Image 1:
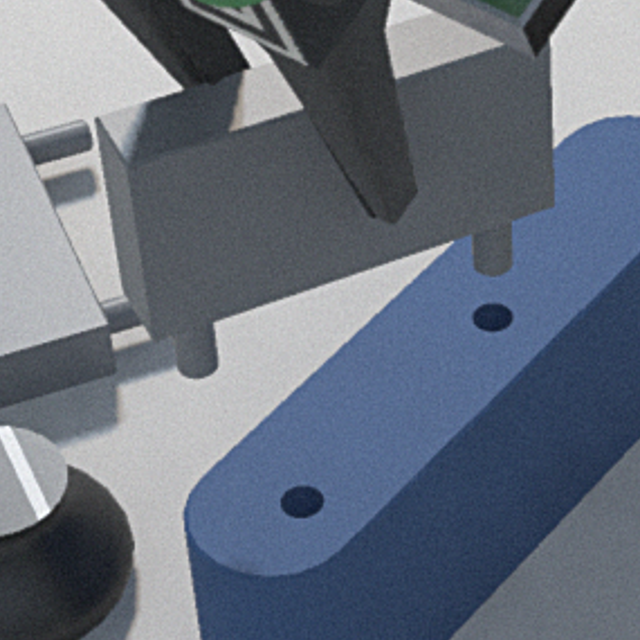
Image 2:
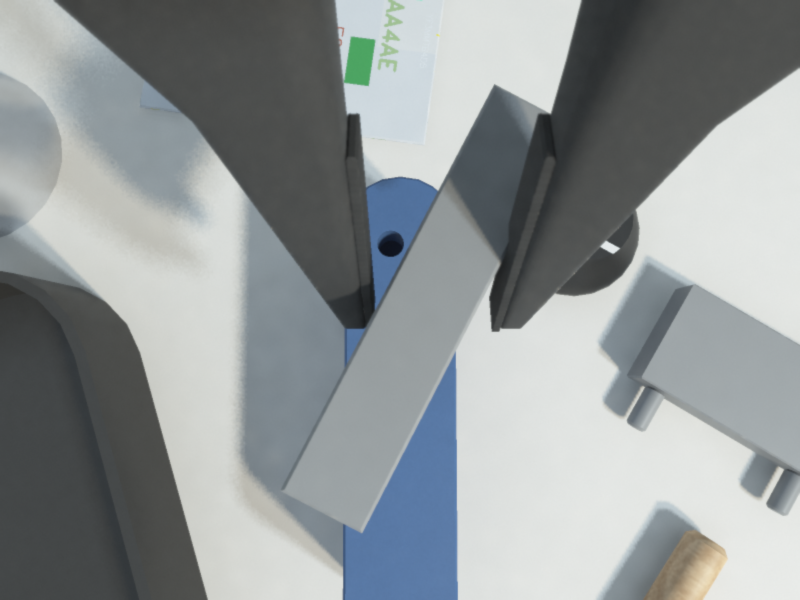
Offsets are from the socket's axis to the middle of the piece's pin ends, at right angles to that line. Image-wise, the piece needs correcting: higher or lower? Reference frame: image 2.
Lower
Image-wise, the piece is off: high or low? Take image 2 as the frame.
High
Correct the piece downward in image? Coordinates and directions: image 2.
Yes
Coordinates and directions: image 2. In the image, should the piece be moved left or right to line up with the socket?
Left
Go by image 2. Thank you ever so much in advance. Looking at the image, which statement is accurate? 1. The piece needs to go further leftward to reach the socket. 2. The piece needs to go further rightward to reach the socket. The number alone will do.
1
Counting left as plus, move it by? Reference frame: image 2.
4.2 mm
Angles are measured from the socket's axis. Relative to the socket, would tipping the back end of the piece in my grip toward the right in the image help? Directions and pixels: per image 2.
No
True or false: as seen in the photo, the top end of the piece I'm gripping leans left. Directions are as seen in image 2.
False
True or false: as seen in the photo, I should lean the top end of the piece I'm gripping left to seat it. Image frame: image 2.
True
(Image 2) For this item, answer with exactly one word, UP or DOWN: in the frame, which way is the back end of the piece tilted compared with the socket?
DOWN
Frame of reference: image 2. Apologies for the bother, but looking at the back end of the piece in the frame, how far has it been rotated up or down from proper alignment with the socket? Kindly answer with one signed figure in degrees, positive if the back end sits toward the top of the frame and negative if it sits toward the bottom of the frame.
-2°
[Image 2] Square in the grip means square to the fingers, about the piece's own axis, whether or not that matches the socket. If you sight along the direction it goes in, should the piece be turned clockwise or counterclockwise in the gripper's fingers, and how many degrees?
Counterclockwise, 28 degrees
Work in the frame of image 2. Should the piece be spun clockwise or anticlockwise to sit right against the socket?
anticlockwise
